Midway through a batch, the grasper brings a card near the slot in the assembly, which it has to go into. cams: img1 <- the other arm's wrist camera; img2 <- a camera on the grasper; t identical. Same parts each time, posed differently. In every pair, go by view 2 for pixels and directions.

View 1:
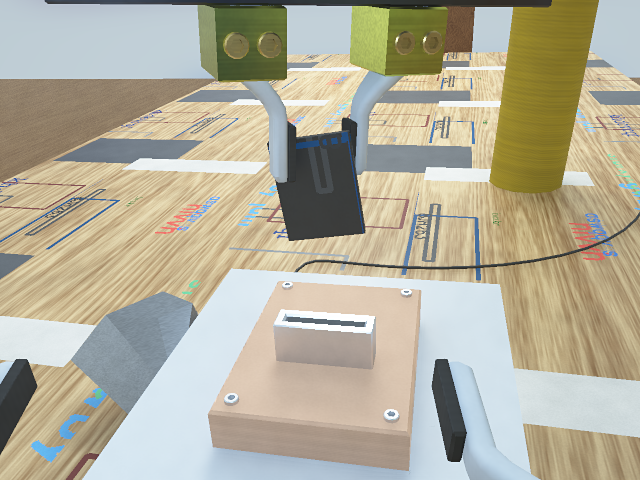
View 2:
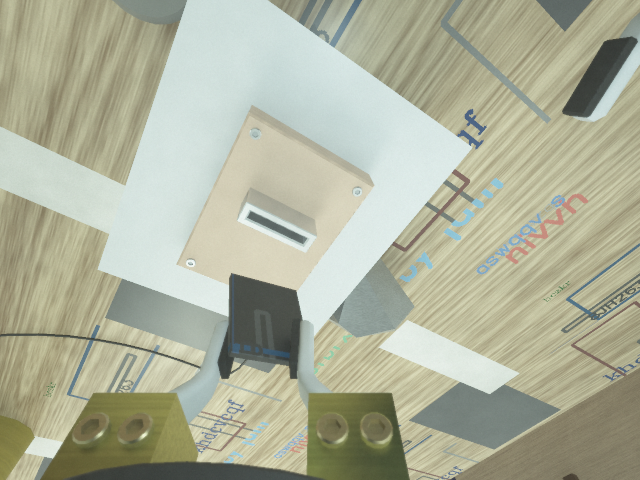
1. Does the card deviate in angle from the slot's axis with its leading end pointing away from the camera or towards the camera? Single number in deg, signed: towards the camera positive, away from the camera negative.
1
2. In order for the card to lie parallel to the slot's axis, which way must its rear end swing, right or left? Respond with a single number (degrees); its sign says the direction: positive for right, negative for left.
-8
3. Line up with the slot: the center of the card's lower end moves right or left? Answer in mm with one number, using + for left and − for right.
-3.4
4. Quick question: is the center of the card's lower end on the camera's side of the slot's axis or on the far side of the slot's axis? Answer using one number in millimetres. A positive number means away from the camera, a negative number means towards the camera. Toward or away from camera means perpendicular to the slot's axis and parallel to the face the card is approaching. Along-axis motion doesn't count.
7.3

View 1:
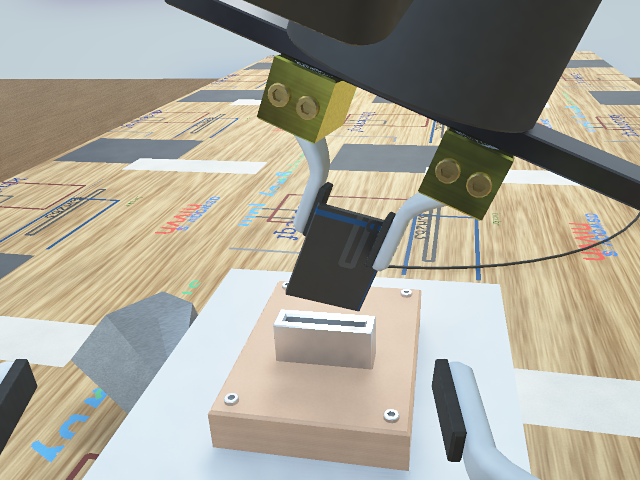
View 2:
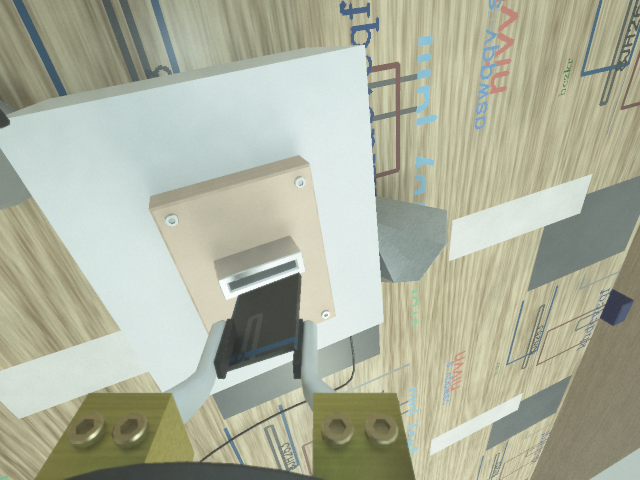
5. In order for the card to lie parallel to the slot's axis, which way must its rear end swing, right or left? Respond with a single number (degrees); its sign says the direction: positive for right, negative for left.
21
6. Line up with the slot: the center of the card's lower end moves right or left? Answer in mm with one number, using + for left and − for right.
0.4
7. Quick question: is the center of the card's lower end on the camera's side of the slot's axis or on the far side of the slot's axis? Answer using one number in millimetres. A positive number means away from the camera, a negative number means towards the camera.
-0.3

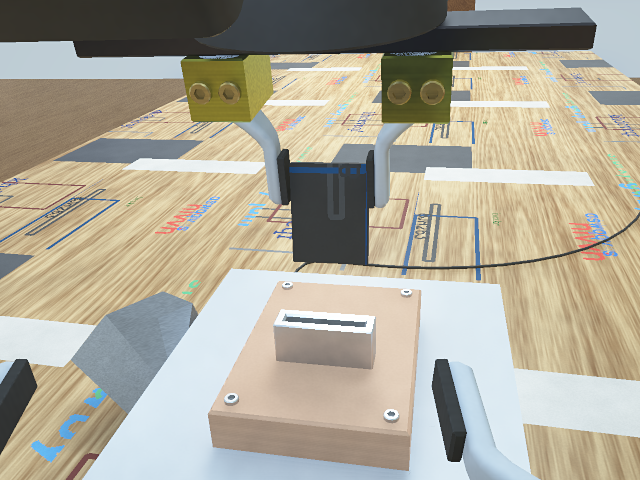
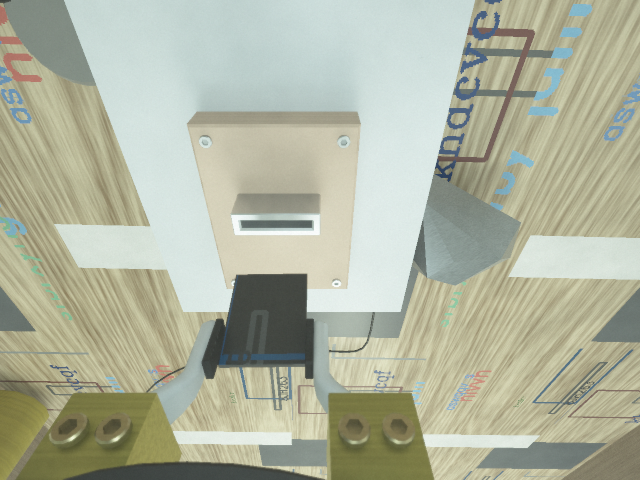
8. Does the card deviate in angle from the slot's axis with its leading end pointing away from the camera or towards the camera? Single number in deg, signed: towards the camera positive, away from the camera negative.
6
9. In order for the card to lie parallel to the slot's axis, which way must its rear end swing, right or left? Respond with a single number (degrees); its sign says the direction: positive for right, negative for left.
-1
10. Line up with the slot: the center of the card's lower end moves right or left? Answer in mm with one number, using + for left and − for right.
1.2
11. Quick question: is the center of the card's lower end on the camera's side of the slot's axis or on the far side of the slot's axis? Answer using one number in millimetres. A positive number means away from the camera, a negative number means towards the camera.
9.7

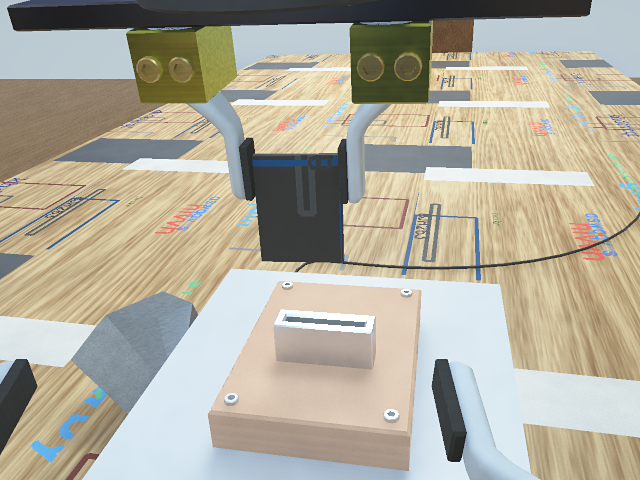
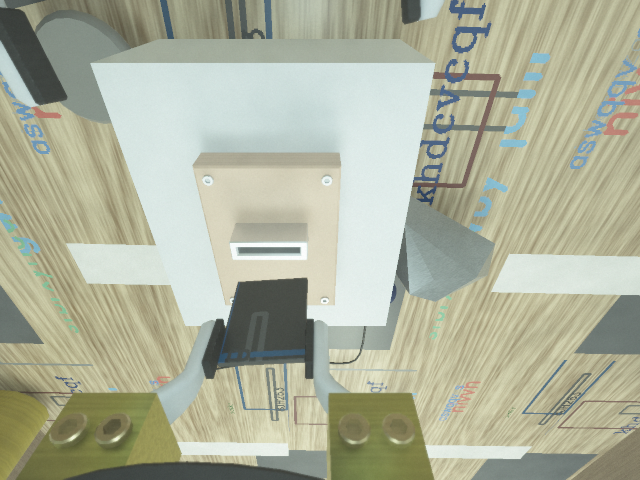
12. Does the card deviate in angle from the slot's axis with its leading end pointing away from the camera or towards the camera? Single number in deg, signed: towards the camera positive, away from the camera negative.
0
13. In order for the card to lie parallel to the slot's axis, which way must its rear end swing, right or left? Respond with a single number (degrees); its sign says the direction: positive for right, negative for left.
0
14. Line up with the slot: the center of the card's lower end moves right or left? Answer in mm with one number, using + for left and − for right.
3.3
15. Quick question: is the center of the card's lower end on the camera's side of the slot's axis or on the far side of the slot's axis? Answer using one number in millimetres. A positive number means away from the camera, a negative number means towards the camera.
-6.2
